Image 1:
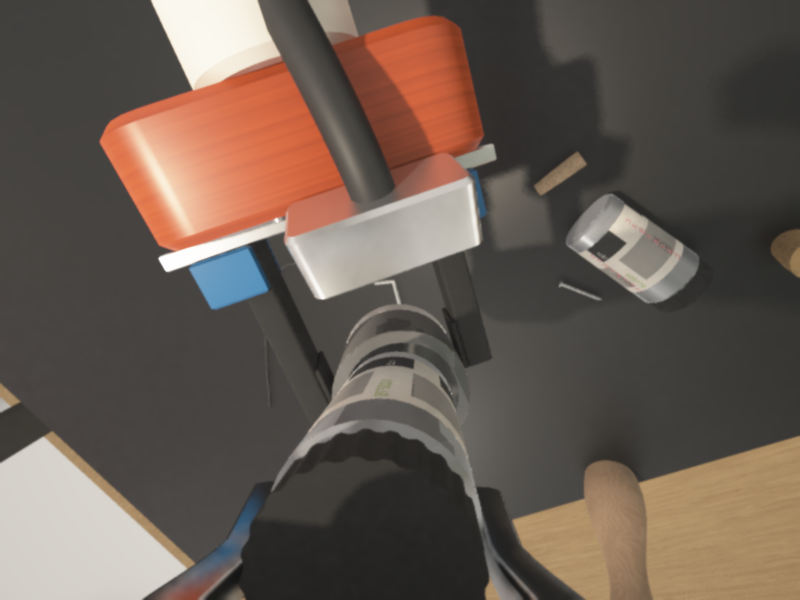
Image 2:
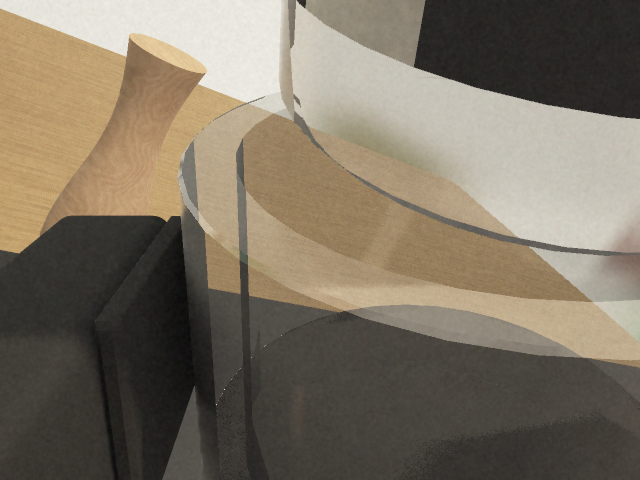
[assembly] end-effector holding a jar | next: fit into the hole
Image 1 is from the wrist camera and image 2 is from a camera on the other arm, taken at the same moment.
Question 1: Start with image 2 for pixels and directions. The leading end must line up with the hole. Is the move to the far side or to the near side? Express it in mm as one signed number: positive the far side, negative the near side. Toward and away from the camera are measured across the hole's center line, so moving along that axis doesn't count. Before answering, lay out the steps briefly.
Image 2: leading end at x=521, y=111, hole at x=489, y=157
Image 1: leading end at x=397, y=405, hole at x=402, y=397
Let g be the gap along the axis, d the offset away from image 2's camera, and s the offset to the right in image 2
s ≈ 2.1 mm
In image 2 it looks 4.7 mm out along the axis: 0.94 g + 0.35 d - 0.01 s = 4.7
In image 1 it looks 3.0 mm out along the axis: 0.45 g + 0.89 d - 0.05 s = 3.0
Solving: g = 4.6 mm, d = 1.2 mm
=> -1.2
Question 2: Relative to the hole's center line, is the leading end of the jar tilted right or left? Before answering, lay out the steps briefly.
Leading end at x=521, y=111
10 mm back along its center line: x=552, y=6
If it were straight, that would be at x=541, y=1
The difference has a component of 11.0 px right
At about 11.99 px/mm, that's 11.0 / 11.99 = 0.9 mm
Its rear end leans asin(0.9 / 10) = 5° that way, so its leading end points left
=> left
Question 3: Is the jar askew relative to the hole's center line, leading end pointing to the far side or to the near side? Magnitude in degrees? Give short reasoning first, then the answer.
If it were straight, the jar would be seen about 74° from end-on
It's seen about 65° from end-on
Its rear end leans 74 - 65 = 9° to the near side, so its leading end points to the far side
=> far side, 9°
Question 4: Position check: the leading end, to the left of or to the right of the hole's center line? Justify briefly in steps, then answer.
Leading end at x=521, y=111, hole at x=489, y=157
Gap along the axis ≈ 4.6 mm
Pushed straight in, it lands at x=512, y=156
Its miss has a component of 22.2 px right
Scale that way ≈ 10.45 px/mm
Offset = 22.2 / 10.45 = 2.1 mm
=> right
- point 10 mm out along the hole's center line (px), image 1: x=403, y=409
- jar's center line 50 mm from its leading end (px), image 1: x=385, y=466
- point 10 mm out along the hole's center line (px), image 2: x=507, y=54
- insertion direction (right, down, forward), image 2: [-0.03, 0.88, 0.48]
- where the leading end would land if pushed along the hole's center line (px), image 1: x=397, y=400
